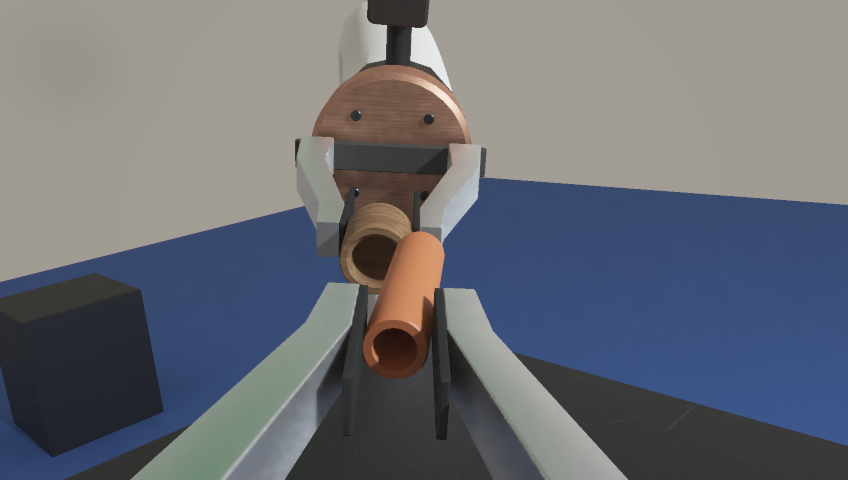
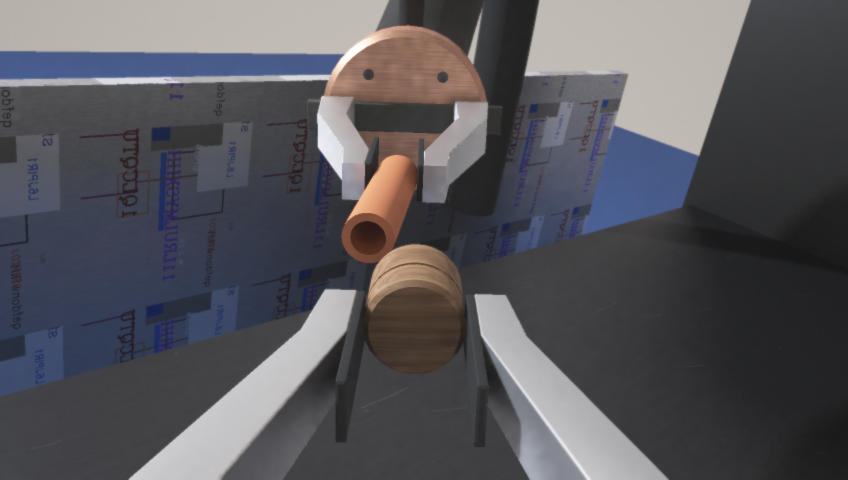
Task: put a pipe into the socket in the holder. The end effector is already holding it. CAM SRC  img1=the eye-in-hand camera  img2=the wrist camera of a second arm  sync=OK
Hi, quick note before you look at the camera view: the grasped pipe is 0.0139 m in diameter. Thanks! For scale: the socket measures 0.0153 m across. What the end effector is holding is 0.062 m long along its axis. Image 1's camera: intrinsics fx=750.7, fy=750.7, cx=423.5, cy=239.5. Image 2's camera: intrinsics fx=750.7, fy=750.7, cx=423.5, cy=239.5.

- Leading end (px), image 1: [419, 255]
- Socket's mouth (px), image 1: [375, 261]
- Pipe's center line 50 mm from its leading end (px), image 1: [400, 325]
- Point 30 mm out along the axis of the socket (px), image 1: [369, 302]
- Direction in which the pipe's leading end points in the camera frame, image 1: [0.08, -0.29, 0.95]
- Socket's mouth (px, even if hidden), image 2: [416, 286]
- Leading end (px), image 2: [368, 238]
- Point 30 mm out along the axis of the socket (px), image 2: [417, 248]
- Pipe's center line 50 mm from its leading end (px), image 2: [393, 185]
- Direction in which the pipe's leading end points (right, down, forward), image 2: [-0.09, 0.35, -0.93]
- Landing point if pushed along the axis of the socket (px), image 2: [363, 254]
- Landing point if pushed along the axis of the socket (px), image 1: [419, 239]

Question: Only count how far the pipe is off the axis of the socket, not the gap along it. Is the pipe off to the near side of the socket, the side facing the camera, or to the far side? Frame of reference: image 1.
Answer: near

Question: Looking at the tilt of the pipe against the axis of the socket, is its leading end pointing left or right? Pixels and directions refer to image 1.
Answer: Right

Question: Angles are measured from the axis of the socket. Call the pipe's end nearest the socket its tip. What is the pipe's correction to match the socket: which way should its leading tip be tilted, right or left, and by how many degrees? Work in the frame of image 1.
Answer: Left, 5 degrees

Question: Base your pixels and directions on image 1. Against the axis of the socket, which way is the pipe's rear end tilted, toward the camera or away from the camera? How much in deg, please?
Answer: Toward, 3°

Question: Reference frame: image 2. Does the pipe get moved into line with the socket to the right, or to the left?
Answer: right

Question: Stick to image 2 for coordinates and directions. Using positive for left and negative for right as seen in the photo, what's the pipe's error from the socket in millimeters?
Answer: +13.7 mm

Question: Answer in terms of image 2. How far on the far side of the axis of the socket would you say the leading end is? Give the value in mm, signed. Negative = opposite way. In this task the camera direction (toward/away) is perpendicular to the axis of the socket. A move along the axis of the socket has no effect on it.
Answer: -6.4

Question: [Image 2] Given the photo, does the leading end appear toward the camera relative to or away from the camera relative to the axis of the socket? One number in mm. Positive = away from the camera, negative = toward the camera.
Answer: -6.4
